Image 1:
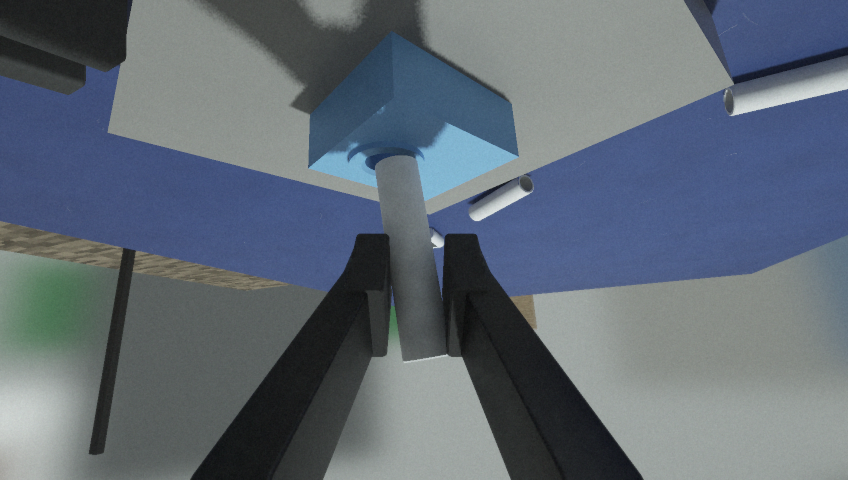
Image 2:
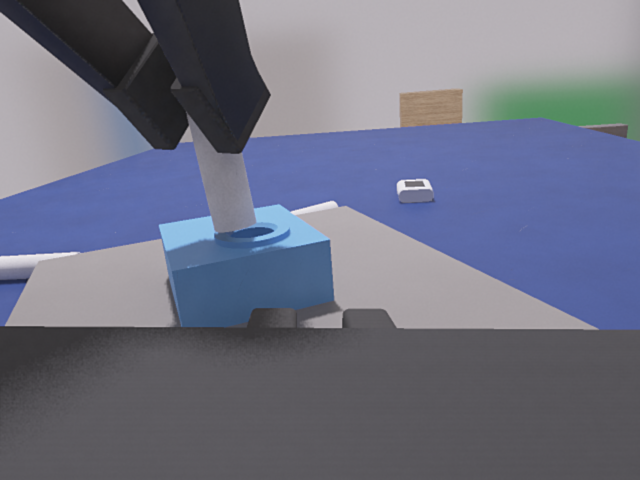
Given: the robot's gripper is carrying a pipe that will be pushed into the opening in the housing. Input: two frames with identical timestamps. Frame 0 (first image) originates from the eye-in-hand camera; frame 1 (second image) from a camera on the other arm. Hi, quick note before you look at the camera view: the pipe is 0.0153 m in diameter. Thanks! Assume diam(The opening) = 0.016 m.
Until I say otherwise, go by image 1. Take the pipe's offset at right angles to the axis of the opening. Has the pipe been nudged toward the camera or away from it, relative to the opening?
Toward it
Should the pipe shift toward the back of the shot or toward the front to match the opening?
Toward the back
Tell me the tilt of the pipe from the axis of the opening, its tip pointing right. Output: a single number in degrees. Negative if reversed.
-6
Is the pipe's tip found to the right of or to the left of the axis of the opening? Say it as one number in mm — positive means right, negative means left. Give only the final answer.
3.3
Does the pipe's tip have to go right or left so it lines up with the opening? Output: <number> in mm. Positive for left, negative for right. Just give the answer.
3.3
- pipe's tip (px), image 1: x=396, y=166
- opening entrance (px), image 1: x=387, y=165
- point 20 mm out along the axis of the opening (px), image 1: x=388, y=217
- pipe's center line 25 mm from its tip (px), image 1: x=407, y=232
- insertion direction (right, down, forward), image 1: [-0.05, -0.96, 0.28]
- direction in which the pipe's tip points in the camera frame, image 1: [-0.16, -0.95, 0.27]
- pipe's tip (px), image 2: x=235, y=226
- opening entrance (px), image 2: x=252, y=229
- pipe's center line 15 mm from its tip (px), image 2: x=226, y=184
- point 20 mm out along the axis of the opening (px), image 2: x=245, y=175
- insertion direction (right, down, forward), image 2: [0.08, 0.94, 0.32]
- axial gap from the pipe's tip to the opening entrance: 2.6 mm
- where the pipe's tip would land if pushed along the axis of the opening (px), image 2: x=236, y=232
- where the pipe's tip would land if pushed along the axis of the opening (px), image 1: x=396, y=159
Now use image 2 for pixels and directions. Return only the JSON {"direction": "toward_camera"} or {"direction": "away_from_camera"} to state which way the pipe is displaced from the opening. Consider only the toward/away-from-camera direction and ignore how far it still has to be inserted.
{"direction": "toward_camera"}
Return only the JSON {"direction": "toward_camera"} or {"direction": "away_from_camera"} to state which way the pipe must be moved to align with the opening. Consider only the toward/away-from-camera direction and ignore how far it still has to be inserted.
{"direction": "away_from_camera"}
